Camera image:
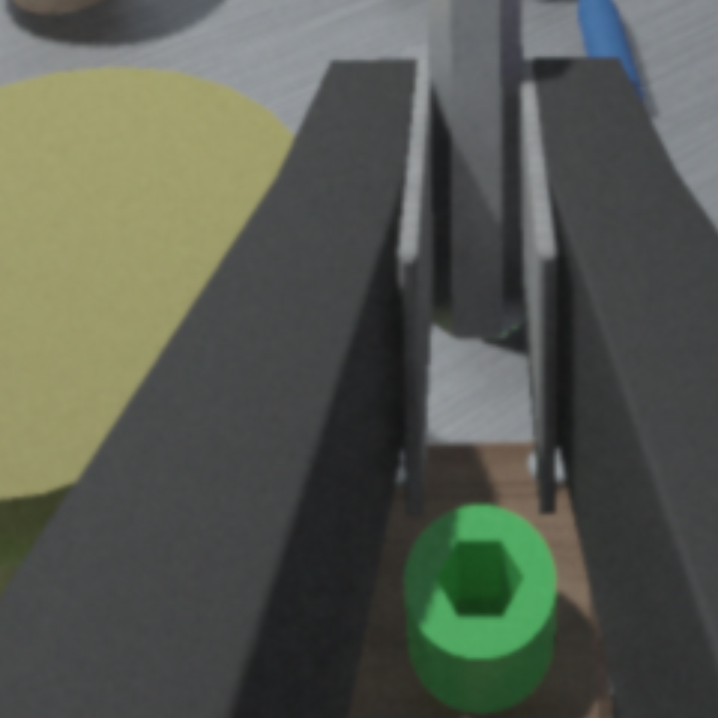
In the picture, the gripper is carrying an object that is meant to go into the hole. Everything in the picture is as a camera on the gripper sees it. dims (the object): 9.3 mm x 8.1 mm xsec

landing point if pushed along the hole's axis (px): [481, 602]
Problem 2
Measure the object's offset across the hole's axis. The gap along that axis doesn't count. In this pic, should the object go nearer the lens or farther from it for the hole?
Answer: Farther
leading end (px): [477, 326]
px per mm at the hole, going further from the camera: 8.8
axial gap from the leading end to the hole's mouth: 44.1 mm
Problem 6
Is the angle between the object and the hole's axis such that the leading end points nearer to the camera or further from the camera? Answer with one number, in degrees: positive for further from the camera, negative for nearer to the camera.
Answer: -32
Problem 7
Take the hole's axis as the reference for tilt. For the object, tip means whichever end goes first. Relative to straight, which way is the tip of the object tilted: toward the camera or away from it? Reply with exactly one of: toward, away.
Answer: toward
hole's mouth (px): [480, 577]
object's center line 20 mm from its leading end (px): [475, 114]
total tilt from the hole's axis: 32°
